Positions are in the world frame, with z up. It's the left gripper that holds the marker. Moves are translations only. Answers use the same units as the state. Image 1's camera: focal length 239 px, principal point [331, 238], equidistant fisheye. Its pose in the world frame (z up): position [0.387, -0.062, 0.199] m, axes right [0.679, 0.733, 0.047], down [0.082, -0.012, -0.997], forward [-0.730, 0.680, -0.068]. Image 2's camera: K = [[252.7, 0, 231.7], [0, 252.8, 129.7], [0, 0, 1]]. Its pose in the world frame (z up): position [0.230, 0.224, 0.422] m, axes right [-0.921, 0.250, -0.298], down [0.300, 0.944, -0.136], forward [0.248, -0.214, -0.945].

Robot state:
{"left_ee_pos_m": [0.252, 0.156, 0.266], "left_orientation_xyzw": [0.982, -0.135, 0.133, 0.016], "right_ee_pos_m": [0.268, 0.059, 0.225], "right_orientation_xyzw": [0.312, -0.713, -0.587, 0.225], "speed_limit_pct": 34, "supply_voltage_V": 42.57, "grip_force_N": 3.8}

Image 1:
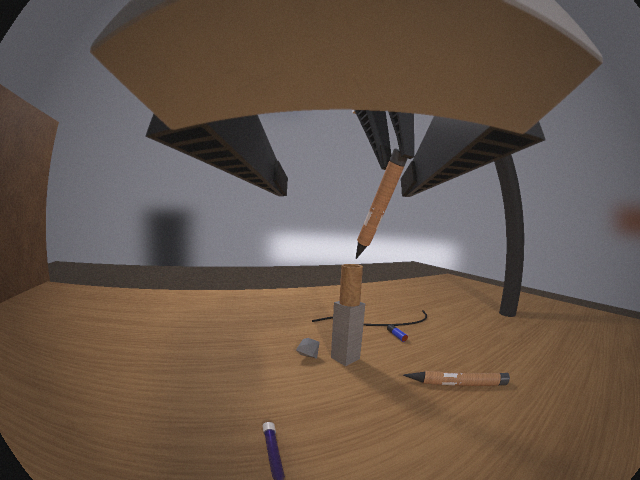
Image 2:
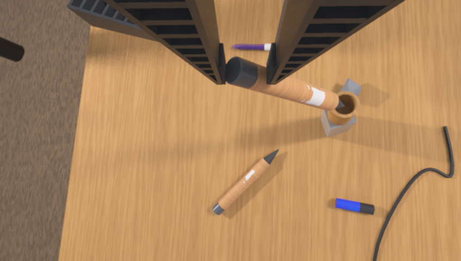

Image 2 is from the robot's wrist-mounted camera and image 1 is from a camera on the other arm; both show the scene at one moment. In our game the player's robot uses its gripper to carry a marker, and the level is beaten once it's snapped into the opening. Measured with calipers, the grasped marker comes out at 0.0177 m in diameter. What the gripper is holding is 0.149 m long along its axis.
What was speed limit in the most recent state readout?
34%

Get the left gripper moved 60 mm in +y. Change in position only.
[0.000, 0.060, 0.000]
